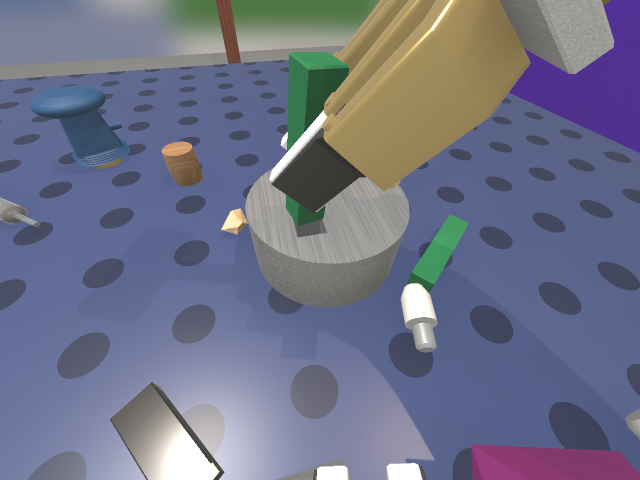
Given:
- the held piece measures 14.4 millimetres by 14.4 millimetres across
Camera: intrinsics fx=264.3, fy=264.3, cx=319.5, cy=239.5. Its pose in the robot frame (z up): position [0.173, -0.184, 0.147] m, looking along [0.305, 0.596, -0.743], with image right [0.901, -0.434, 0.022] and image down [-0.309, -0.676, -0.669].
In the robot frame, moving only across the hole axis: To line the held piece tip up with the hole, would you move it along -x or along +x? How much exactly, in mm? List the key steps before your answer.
Move right ≈ 2.8 mm, along [0.92, -0.39, 0.00]
Move farther from the camera ≈ 4.5 mm, along [0.39, 0.92, 0.00]
x: 2.8 × 0.92 + 4.5 × 0.39 = 4.3 mm
Answer: +x, 4.3 mm
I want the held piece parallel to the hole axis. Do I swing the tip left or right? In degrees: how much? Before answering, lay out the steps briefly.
Tip at [304, 214]
50 mm back along its center line: [313, 115]
If it were straight, that would be at [301, 114]
The difference has a component of 12.3 px right
At about 2.71 px/mm, that's 12.3 / 2.71 = 4.5 mm
Its top leans asin(4.5 / 50) = 5° that way, so its tip points left
Answer: Right, 5°
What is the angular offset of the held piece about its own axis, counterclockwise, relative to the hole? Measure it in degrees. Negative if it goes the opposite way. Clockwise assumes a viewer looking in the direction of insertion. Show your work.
Across its tip, its midline runs from [292, 217] to [315, 211]
Matched to the hole, that would run from [291, 215] to [316, 213]
So it's rolled about 14° counterclockwise
Answer: +14
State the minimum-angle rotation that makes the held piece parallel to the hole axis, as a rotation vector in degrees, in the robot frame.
[-3, -4, 0]
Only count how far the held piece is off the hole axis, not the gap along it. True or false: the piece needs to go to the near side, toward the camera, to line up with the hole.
False
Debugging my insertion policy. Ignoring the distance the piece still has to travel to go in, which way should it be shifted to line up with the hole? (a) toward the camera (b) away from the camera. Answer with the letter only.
b
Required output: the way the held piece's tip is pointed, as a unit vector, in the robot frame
[-0.08, 0.05, -1.00]
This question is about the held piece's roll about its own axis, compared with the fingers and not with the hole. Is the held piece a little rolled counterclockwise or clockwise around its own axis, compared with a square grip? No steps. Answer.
Counterclockwise
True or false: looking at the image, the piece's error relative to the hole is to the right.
False
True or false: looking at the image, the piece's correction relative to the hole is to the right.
True
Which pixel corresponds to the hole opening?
[309, 223]
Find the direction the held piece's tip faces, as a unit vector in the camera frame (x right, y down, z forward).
[-0.11, 0.66, 0.75]
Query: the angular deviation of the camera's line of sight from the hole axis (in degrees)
46°
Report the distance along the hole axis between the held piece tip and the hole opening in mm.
11.3 mm
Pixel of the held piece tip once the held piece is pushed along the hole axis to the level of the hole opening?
[304, 229]
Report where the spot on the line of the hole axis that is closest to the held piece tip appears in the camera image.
[309, 208]
